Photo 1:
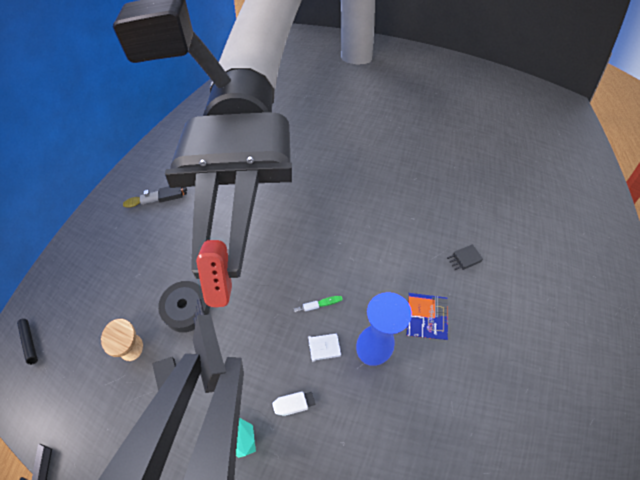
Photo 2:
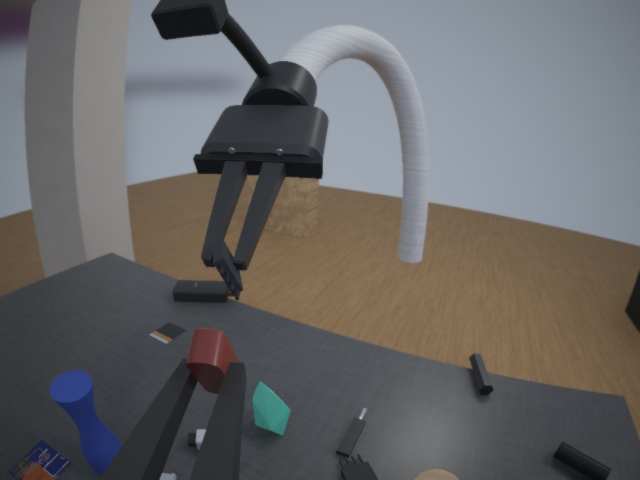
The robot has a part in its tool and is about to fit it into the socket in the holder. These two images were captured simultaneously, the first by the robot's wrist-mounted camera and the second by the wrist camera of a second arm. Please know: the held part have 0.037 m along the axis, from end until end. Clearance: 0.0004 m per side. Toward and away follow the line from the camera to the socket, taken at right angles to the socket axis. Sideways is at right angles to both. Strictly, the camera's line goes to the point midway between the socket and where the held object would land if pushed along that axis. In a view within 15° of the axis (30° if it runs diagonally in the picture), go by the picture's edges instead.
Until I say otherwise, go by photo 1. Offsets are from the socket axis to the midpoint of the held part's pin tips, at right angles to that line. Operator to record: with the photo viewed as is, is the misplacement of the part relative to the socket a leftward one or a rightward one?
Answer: Leftward

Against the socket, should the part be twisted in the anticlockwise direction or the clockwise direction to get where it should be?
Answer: anticlockwise

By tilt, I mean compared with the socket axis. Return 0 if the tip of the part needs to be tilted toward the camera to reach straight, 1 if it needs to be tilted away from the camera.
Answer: 1

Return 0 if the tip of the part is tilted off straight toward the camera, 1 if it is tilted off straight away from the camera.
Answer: 0

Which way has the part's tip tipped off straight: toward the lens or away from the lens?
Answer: Toward the lens, by 13°.

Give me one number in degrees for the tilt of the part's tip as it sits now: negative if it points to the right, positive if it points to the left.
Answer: +24°

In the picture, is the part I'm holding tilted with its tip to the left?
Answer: Yes

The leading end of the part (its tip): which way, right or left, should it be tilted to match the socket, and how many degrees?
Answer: Right, 24°

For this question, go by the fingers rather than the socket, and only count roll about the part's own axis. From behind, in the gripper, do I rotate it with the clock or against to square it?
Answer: against

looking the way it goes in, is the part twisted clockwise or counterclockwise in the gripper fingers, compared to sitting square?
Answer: clockwise
